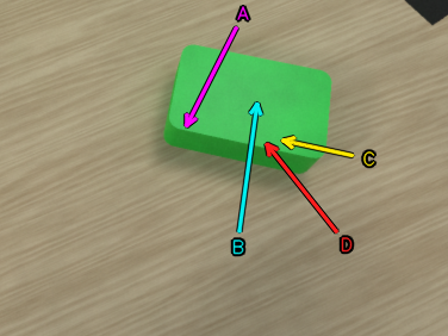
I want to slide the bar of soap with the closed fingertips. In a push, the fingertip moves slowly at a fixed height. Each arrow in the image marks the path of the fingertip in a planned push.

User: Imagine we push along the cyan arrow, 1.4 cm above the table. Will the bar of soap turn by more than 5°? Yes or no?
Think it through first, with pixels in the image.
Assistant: The push goes from (239, 231) to (257, 104).
In the image, it goes mostly up.
The center of mass is at (245, 108).
The push's line passes right of the center of mass.
Pushing up, right of the center of mass, turns it counterclockwise.
Answer: Yes
